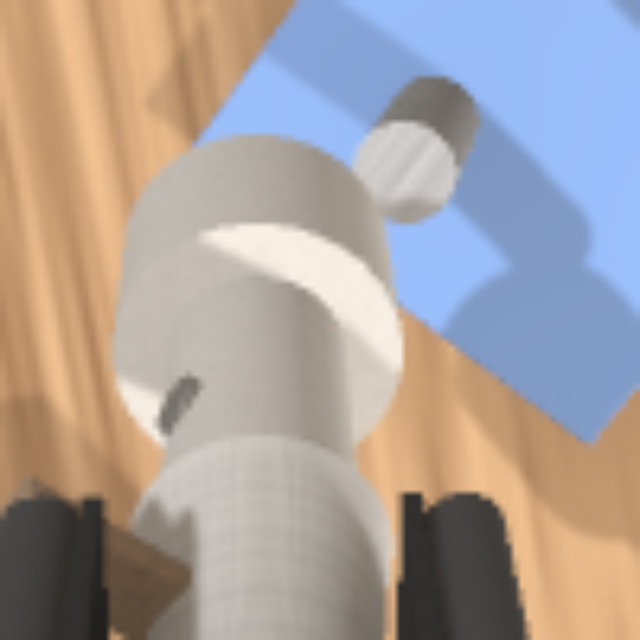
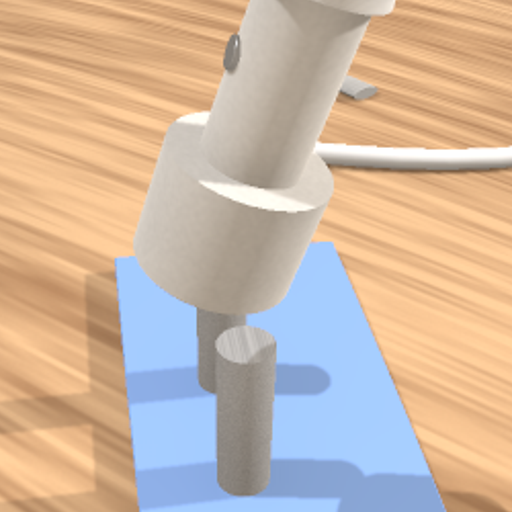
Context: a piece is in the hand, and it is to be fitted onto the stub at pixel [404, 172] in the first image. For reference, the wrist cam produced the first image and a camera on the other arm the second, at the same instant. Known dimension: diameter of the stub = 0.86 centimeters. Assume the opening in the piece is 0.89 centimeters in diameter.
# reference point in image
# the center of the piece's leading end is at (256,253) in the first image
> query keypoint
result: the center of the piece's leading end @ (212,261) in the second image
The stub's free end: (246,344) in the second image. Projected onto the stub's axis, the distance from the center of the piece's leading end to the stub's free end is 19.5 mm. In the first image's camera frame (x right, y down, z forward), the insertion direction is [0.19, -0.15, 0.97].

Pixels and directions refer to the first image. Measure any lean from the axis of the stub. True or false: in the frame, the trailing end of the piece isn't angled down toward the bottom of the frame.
False
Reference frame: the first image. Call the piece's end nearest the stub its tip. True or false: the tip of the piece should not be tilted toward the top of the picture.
True
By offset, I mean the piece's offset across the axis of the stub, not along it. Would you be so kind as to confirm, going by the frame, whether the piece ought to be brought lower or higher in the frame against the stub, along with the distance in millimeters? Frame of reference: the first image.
Higher, 2.8 mm
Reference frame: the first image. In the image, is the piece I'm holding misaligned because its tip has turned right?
No
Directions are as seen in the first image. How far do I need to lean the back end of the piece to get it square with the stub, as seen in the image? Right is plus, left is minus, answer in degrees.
-10°
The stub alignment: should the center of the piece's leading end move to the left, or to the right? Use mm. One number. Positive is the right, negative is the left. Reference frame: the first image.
9.0
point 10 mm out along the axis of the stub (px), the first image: (391,196)
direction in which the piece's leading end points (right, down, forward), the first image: [0.01, -0.39, 0.92]
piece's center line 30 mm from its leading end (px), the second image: (296,42)
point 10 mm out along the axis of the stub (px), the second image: (247,286)
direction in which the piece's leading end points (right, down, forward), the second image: [-0.31, 0.65, 0.70]
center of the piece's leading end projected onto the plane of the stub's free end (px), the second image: (212,382)
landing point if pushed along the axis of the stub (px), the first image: (296,201)
